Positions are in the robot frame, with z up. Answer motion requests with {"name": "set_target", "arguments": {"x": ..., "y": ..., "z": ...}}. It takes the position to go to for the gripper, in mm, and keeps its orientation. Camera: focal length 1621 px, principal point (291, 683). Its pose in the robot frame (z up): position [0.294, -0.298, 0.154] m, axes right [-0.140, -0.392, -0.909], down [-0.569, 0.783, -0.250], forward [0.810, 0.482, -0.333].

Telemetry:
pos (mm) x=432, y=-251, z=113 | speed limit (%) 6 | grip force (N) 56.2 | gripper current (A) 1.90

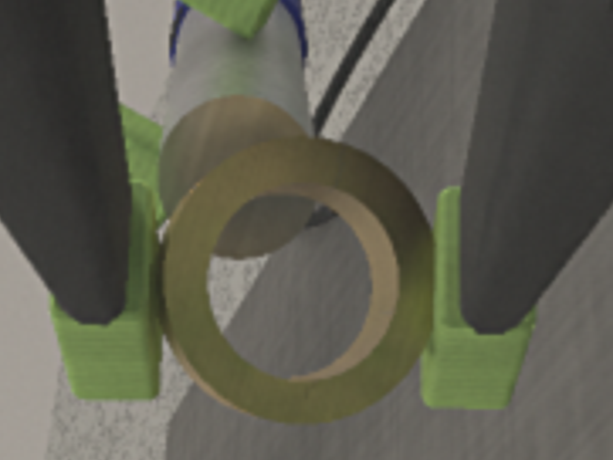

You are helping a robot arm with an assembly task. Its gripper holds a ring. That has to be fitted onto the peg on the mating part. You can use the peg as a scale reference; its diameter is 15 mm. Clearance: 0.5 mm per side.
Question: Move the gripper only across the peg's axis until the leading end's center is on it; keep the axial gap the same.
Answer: {"name": "set_target", "arguments": {"x": 433, "y": -256, "z": 119}}

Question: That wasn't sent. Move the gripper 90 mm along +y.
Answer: {"name": "set_target", "arguments": {"x": 432, "y": -161, "z": 113}}
